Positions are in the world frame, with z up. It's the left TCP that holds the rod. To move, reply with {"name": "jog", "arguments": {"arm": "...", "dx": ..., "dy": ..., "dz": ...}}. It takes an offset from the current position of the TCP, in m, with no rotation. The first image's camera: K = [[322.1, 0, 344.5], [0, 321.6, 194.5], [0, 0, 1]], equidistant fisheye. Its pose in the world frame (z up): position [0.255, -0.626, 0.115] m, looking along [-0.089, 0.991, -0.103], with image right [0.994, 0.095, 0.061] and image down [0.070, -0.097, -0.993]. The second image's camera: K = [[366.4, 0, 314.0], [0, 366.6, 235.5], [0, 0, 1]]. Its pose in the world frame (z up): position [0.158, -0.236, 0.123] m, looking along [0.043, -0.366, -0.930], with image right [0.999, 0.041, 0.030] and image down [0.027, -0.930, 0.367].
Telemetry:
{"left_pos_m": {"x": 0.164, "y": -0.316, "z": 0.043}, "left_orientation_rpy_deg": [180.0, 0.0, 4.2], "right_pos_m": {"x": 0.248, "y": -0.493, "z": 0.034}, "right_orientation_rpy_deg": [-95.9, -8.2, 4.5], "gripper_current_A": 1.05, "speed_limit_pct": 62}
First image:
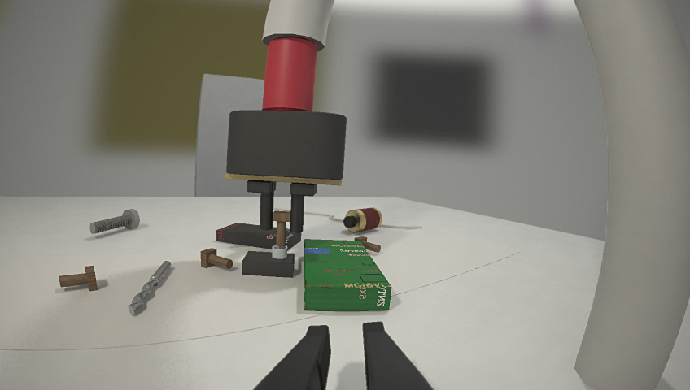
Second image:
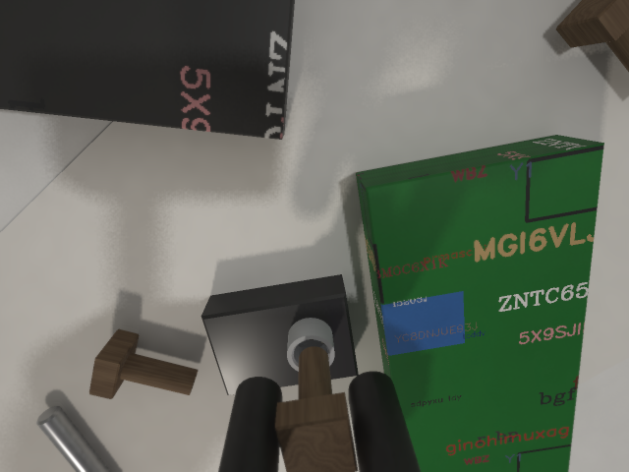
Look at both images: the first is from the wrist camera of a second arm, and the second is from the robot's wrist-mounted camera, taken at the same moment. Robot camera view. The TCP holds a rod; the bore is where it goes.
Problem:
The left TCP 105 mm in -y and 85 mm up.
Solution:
{"name": "jog", "arguments": {"arm": "left", "dx": 0.000, "dy": -0.105, "dz": 0.085}}
